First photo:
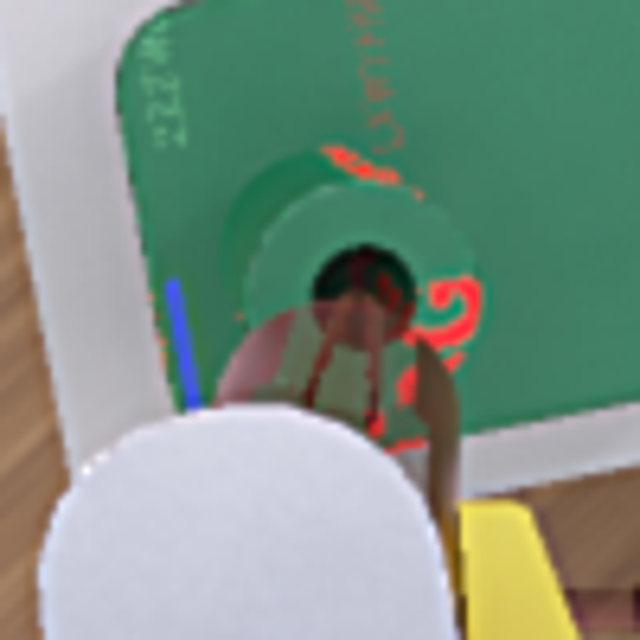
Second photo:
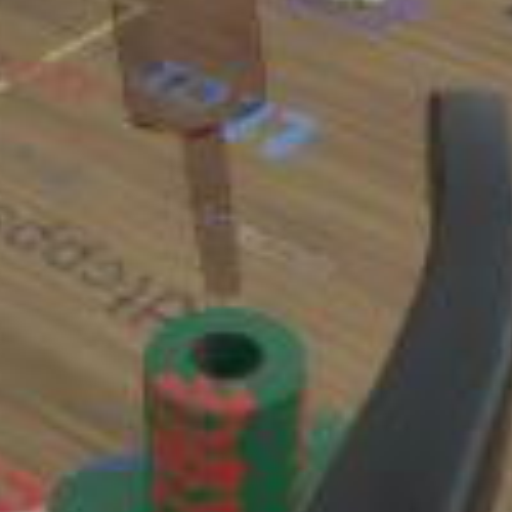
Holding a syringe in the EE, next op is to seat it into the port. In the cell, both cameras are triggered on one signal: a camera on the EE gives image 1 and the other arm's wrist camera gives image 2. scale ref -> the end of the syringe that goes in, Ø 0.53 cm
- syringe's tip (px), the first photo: (357, 317)
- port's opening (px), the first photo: (364, 298)
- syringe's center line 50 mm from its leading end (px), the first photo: (308, 573)
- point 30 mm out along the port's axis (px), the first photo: (430, 371)
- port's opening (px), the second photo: (226, 355)
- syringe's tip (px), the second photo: (223, 290)
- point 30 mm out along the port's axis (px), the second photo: (229, 143)
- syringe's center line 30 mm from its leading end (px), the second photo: (190, 56)
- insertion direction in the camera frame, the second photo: [0.00, 0.92, 0.39]
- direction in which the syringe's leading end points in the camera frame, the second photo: [0.14, 0.97, 0.21]
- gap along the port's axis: 8.2 mm
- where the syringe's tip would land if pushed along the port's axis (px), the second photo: (222, 345)
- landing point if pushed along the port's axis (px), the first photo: (343, 300)
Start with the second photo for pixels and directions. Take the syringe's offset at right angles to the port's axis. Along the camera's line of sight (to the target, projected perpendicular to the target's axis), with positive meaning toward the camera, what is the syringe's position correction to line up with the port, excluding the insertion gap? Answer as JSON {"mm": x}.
{"mm": 1.8}
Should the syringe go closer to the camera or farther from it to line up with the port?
Closer
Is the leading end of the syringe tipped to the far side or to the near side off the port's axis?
near side
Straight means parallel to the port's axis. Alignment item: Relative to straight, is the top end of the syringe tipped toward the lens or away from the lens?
The top end is tipped 11° away from the lens.
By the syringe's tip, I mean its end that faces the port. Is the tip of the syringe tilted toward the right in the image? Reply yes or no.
yes
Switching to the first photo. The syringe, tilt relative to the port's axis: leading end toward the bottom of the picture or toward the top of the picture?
up
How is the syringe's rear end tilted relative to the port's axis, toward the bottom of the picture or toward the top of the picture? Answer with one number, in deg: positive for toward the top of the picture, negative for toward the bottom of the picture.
-6
